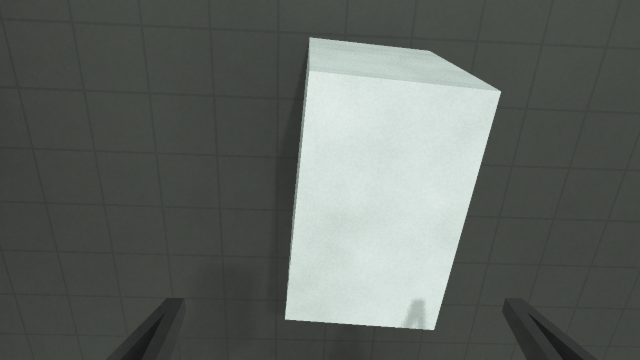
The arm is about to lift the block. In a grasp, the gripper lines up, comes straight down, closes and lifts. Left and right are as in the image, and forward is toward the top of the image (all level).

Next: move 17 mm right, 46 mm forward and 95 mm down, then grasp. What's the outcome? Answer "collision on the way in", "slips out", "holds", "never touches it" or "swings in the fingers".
holds
